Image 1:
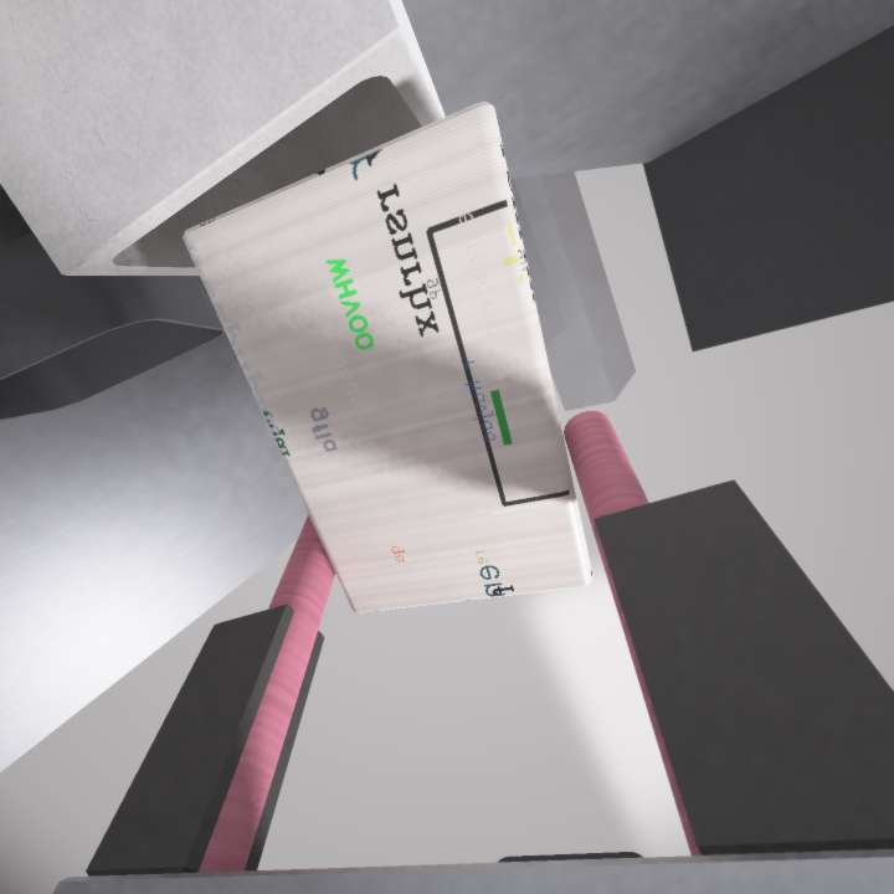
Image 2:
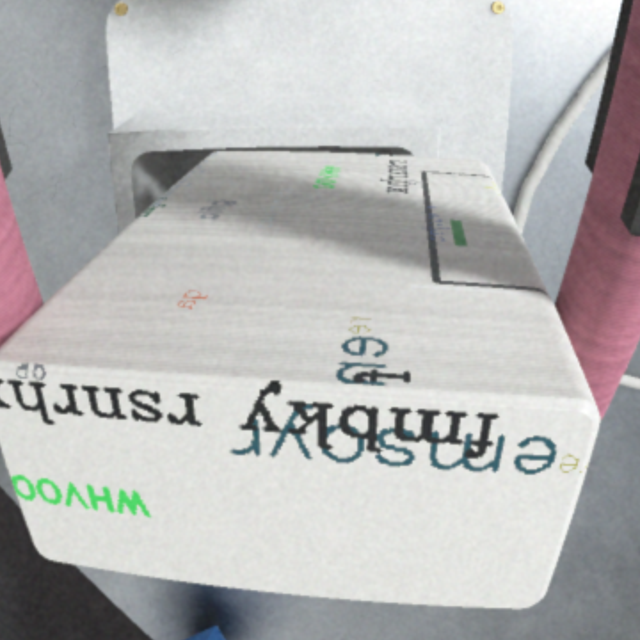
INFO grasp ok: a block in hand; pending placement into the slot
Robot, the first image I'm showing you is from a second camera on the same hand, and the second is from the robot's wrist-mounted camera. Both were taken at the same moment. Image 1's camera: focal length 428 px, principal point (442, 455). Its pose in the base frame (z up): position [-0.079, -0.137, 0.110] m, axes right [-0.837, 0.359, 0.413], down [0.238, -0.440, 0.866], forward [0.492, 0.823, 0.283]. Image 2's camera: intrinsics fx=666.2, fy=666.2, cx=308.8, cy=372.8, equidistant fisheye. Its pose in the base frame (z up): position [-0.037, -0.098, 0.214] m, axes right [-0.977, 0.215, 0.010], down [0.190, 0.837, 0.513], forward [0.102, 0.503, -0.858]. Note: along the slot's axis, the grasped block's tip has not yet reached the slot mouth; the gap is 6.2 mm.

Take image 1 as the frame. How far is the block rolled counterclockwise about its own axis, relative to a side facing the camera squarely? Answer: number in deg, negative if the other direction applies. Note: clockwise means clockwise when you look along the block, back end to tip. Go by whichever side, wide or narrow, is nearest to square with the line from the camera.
17
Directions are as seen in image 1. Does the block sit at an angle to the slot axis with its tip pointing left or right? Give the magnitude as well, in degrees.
right, 7°
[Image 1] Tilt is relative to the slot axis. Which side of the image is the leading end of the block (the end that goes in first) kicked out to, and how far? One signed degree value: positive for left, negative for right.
-7°
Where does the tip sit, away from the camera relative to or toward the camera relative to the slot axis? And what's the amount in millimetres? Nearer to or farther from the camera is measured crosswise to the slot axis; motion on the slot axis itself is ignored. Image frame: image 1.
toward, 6.9 mm
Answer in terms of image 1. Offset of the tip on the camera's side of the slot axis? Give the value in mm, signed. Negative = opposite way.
6.9
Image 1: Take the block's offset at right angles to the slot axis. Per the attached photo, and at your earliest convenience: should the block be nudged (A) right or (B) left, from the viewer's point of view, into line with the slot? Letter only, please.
B
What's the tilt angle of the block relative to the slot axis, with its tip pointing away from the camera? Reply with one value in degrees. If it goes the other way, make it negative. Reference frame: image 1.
-3
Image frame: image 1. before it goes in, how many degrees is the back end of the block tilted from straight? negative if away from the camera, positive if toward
-3°
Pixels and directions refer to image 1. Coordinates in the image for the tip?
(346, 187)
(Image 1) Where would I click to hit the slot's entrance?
(273, 195)
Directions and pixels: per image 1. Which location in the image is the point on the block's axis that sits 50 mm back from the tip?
(426, 432)
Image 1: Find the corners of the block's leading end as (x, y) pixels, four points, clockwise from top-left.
(180, 232), (487, 98), (496, 146), (260, 241)
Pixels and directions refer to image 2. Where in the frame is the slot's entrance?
(274, 216)
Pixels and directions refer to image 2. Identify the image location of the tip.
(345, 215)
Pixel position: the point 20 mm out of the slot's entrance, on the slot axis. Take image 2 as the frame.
(270, 247)
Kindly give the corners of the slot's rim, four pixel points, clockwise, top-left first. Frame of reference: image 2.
(129, 152), (418, 147), (411, 281), (143, 285)
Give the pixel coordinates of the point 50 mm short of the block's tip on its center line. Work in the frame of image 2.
(316, 324)
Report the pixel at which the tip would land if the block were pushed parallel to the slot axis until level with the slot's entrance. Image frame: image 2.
(343, 207)
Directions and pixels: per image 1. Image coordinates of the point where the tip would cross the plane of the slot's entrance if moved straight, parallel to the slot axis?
(330, 151)
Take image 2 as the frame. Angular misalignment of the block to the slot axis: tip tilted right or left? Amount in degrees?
right, 8°
